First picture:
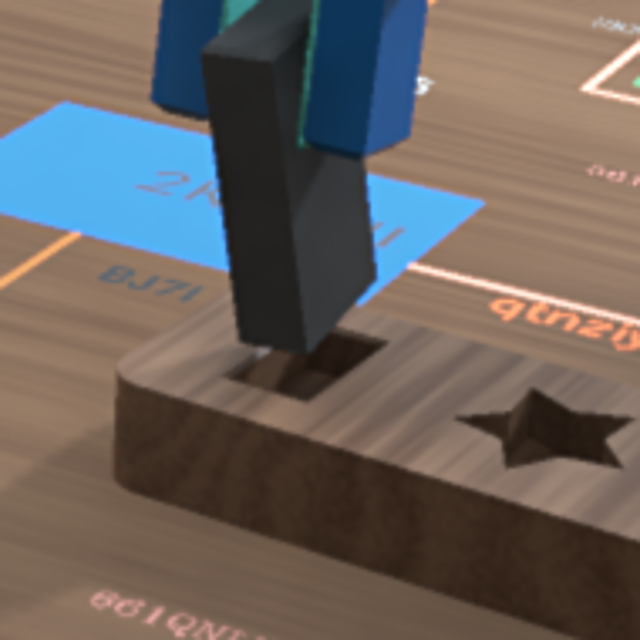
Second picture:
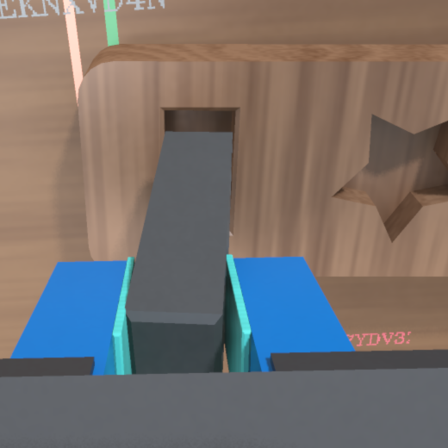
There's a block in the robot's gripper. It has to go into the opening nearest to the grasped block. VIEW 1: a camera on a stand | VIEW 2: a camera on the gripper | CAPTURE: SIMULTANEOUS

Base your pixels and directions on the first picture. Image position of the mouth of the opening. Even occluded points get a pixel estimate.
(306, 359)
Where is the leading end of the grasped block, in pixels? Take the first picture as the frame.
(309, 315)
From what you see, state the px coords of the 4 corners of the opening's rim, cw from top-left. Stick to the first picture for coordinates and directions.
(226, 376), (308, 320), (384, 342), (305, 400)
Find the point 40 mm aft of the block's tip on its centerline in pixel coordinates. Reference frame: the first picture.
(278, 60)
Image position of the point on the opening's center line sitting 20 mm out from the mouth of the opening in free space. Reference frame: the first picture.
(315, 229)
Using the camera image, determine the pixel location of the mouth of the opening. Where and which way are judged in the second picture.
(198, 175)
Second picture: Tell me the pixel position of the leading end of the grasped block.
(199, 187)
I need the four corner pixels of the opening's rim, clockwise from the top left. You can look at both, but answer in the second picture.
(164, 111), (236, 111), (229, 232), (164, 232)
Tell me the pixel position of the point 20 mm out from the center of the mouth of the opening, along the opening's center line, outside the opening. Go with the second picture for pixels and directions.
(203, 219)
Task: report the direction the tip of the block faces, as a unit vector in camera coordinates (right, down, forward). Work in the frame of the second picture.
[0.09, -0.66, 0.75]
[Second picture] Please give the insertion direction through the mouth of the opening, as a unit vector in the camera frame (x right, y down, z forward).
[0.00, -0.53, 0.85]
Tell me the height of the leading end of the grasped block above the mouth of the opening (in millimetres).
7 mm
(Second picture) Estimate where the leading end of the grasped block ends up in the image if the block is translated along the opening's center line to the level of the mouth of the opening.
(198, 174)
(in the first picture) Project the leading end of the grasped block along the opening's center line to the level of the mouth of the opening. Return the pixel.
(307, 358)
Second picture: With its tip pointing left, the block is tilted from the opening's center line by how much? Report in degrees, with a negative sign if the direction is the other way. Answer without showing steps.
-6
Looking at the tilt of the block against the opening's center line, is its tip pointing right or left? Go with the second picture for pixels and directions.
right
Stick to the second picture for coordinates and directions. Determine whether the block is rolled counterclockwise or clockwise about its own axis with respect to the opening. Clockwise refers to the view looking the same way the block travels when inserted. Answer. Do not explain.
counterclockwise
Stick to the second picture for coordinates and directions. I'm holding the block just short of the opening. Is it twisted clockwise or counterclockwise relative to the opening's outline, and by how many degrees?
Counterclockwise, 2 degrees.
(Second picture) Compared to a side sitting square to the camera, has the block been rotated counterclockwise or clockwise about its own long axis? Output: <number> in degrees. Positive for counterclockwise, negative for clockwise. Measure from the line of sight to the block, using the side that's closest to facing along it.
7
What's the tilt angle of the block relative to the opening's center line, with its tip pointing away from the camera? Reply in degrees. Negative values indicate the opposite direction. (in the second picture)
-9
